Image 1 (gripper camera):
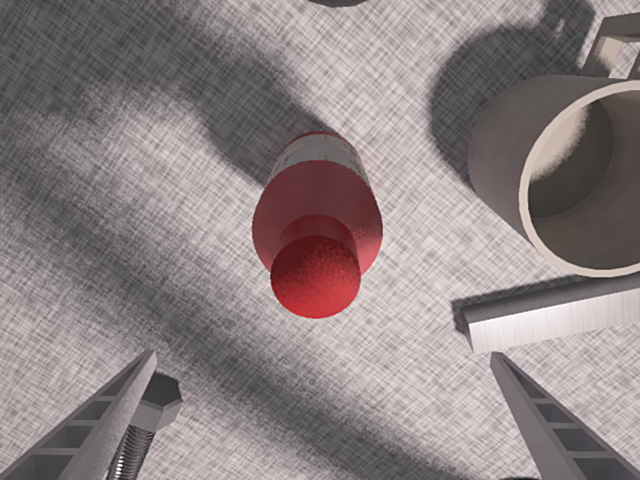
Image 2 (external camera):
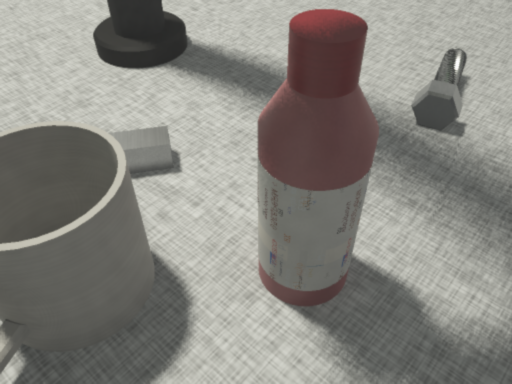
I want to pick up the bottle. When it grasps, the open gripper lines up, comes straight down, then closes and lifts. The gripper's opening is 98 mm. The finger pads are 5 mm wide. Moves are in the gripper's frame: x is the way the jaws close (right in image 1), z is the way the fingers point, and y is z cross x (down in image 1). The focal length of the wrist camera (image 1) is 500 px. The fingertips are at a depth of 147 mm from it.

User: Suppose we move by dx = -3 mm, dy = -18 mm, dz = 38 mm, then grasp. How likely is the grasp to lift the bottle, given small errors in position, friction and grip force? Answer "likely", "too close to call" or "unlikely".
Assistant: likely

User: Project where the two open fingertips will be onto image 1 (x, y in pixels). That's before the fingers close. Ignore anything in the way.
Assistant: [175, 251] and [452, 252]
